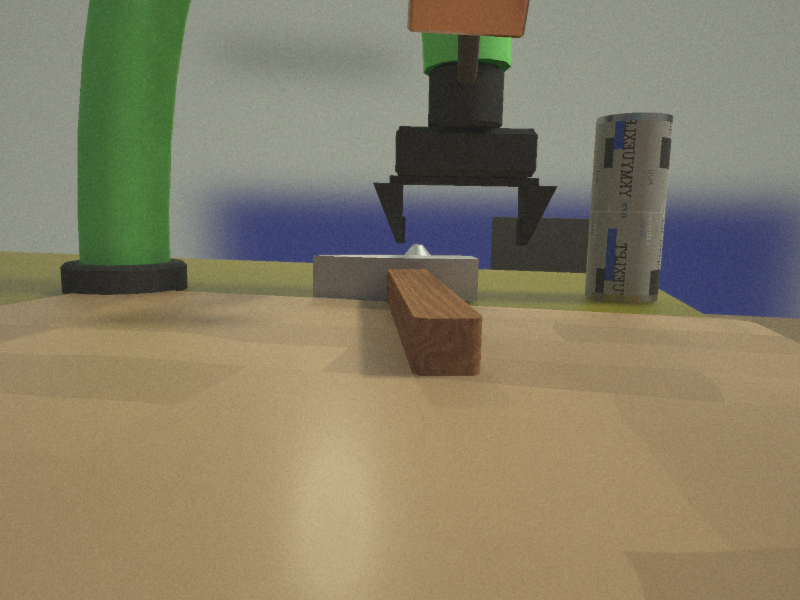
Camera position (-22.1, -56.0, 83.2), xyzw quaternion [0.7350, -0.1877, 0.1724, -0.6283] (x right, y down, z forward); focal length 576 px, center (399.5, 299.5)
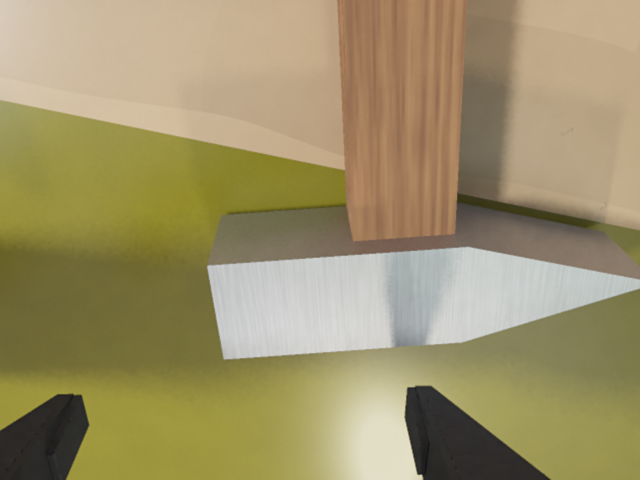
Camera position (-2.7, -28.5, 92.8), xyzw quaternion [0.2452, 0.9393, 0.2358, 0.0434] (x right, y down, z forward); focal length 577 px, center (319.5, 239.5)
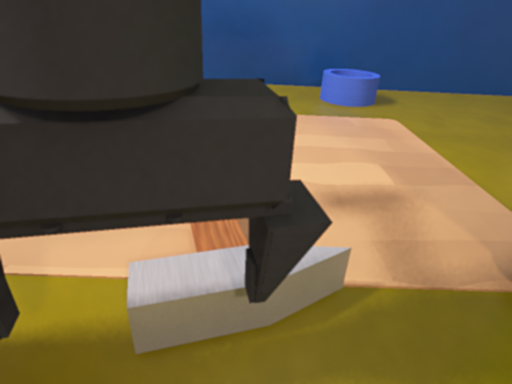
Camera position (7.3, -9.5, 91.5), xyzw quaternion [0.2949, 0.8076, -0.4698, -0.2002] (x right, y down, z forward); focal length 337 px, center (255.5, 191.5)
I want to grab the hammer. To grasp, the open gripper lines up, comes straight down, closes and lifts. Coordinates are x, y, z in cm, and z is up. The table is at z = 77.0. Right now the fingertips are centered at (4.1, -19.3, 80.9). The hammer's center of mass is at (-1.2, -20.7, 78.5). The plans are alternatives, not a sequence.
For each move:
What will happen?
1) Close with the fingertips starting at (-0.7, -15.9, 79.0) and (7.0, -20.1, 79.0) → The fingers miss it, and close on air.
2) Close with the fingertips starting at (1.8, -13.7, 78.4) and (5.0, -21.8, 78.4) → It slips out of the fingers as they lift.
